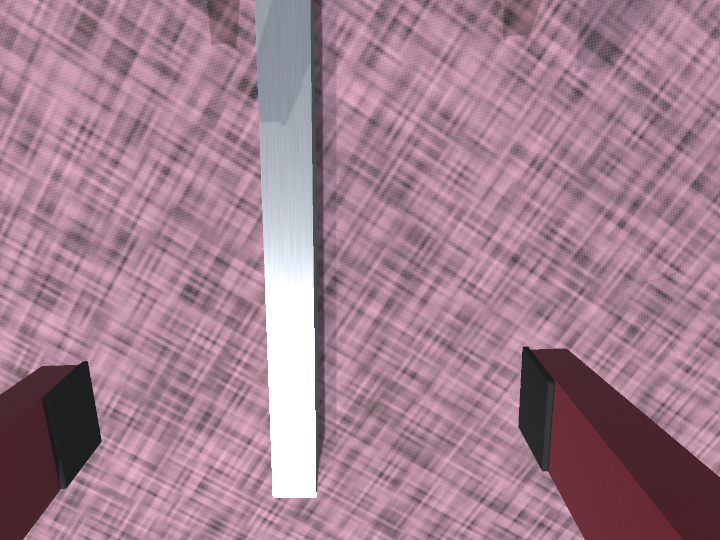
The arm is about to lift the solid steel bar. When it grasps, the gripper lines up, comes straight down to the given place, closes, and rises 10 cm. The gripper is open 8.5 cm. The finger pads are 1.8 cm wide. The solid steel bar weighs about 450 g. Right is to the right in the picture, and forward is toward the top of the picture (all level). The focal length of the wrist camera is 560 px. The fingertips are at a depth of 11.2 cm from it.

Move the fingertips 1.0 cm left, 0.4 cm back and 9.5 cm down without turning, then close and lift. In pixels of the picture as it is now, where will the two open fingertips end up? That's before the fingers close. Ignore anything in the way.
(182, 282) and (415, 275)

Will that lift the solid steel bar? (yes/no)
yes

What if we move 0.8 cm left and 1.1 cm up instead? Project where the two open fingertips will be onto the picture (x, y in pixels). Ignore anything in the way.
(25, 433) and (495, 416)

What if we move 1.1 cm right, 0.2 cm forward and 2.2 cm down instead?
(182, 347) and (539, 335)

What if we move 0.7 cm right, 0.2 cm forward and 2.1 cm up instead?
(79, 453) and (601, 435)
